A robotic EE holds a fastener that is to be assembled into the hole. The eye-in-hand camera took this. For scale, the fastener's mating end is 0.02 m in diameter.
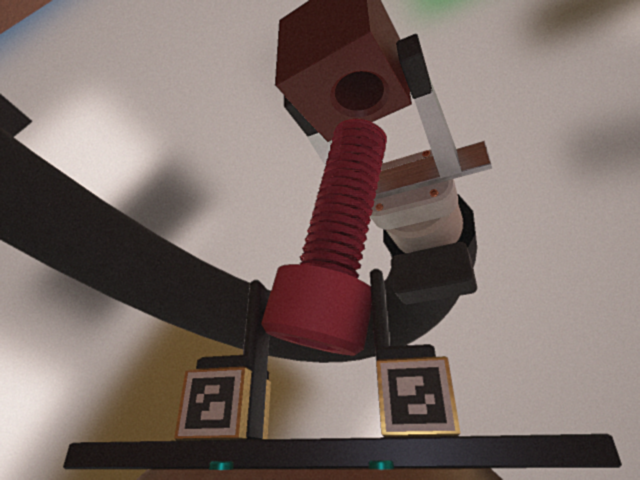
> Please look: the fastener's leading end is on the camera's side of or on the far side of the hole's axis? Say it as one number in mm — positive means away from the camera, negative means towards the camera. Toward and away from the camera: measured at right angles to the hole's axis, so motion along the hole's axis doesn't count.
-6.9

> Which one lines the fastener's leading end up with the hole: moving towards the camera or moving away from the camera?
away

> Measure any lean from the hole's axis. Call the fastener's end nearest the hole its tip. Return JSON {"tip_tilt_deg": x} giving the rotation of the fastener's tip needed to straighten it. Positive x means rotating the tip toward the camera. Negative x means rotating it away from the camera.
{"tip_tilt_deg": -5}

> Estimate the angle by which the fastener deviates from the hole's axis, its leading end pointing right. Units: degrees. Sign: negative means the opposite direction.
15
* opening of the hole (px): (359, 95)
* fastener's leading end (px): (361, 135)
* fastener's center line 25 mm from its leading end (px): (346, 195)
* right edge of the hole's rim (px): (384, 92)
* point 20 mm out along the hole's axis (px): (362, 132)
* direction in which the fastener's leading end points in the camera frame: [0.23, -0.91, 0.35]
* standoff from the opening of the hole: 27.9 mm
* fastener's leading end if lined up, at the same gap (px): (363, 147)
